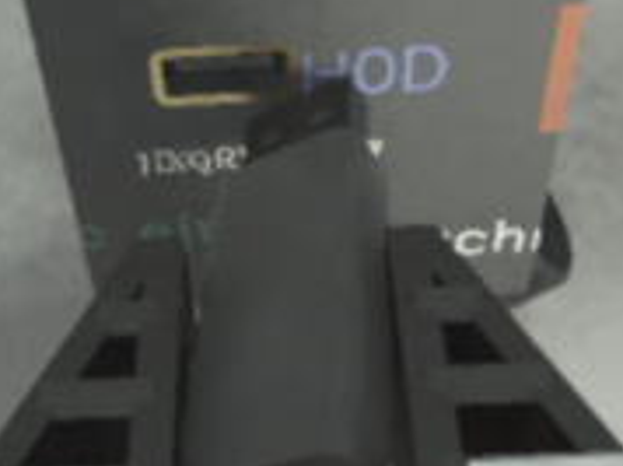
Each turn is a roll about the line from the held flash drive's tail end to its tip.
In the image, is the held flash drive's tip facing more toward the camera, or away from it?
Away
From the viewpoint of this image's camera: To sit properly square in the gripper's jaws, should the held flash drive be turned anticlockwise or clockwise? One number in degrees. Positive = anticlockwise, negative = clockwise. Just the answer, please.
-27
